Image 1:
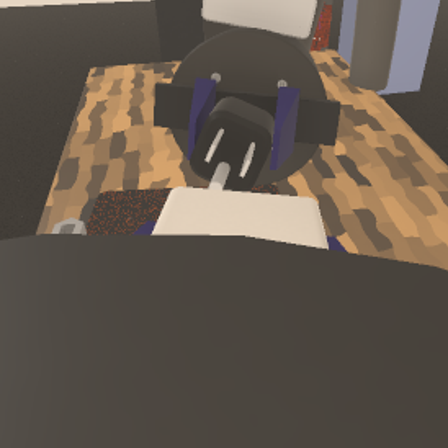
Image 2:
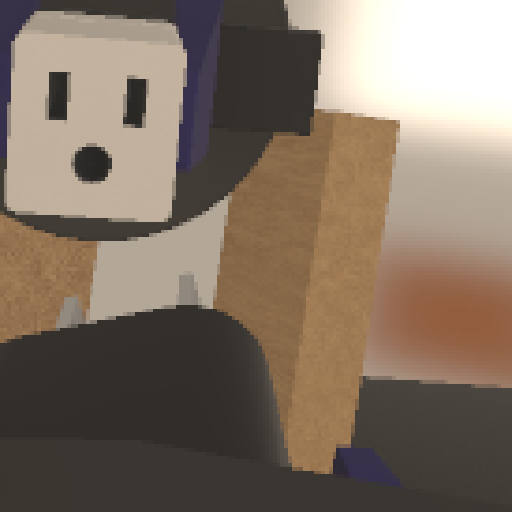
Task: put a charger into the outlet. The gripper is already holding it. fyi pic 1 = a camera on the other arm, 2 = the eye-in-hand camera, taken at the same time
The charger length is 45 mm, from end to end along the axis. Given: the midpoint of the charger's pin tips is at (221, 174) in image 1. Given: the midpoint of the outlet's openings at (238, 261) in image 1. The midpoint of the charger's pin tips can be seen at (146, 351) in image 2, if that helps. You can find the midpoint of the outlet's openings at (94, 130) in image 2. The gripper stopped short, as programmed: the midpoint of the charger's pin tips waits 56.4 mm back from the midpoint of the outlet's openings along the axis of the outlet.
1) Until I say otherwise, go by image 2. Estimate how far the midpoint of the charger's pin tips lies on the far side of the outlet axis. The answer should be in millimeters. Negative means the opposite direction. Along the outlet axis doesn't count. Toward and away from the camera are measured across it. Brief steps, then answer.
Image 2: leading end at (146, 351), outlet at (94, 130)
Image 1: leading end at (221, 174), outlet at (238, 261)
Let g be the gap along the axis, d the offset away from image 2's camera, and s the offset to the right in image 2
s ≈ 7.7 mm
In image 2 it looks 23.3 mm out along the axis: 0.25 g + 0.96 d - 0.1 s = 23.3
In image 1 it looks 26.5 mm out along the axis: 0.61 g - 0.79 d + 0.04 s = 26.5
Solving: g = 56.4 mm, d = 10.4 mm
So: 10.4
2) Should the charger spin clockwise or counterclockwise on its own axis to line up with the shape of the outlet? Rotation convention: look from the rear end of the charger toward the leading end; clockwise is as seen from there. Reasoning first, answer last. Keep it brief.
Across its leading end, its midline runs from (83, 364) to (209, 339)
Matched to the outlet, that would run from (81, 345) to (210, 358)
So it's rolled about 19° counterclockwise
So: Clockwise
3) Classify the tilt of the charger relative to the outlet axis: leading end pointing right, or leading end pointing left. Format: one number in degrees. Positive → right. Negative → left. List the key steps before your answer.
Leading end at (146, 351)
10 mm back along its center line: (141, 402)
If it were straight, that would be at (148, 399)
The difference has a component of 7.1 px left
At about 10.04 px/mm, that's 7.1 / 10.04 = 0.7 mm
Its rear end leans asin(0.7 / 10) = 4° that way, so its leading end points right
So: 4
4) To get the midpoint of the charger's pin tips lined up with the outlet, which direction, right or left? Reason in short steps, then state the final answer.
Leading end at (146, 351), outlet at (94, 130)
Gap along the axis ≈ 56.4 mm
Pushed straight in, it lands at (139, 192)
Its miss has a component of 46.4 px right
Scale that way ≈ 6.01 px/mm
Offset = 46.4 / 6.01 = 7.7 mm
So: Left
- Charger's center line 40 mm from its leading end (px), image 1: (237, 136)
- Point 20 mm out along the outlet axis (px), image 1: (243, 207)
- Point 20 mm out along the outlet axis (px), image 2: (90, 164)
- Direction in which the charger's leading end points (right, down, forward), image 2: [0.02, -0.28, 0.96]
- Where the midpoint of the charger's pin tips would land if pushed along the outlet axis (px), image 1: (194, 300)
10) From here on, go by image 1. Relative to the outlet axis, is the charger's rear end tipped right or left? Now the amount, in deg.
Right, 4°
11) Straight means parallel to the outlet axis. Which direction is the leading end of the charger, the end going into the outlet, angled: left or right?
left
